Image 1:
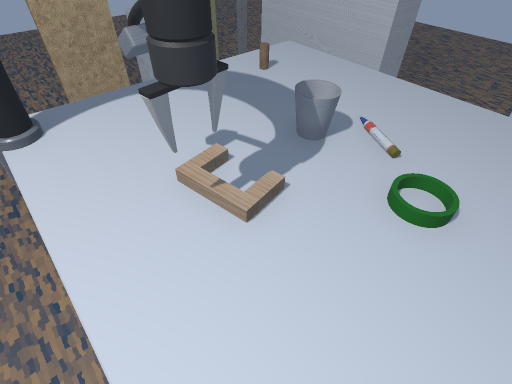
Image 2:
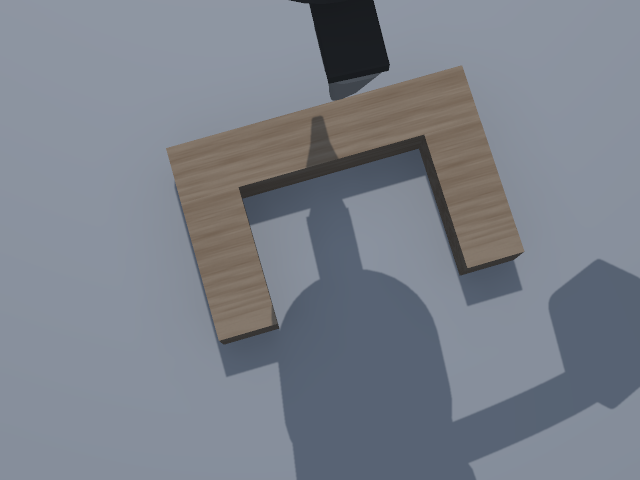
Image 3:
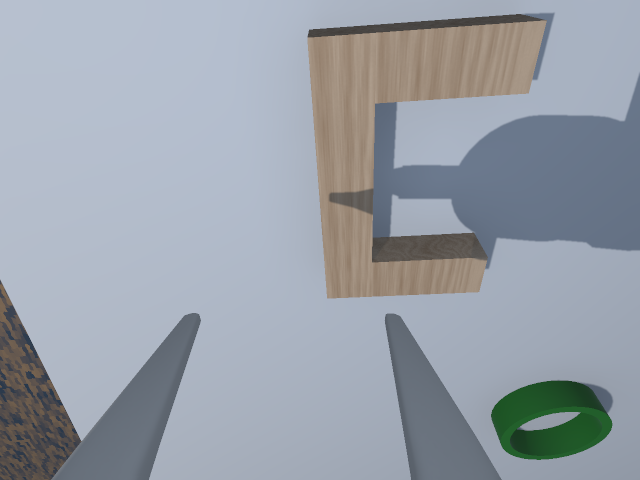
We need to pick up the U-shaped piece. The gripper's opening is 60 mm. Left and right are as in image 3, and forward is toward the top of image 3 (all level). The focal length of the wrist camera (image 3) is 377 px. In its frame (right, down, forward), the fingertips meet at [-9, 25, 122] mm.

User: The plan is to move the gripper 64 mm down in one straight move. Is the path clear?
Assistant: Yes

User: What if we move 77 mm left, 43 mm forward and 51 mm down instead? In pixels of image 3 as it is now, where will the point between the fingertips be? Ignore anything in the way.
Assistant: [87, 133]

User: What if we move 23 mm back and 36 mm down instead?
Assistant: [300, 291]

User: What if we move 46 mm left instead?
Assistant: [151, 316]

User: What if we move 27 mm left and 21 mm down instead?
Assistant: [224, 274]
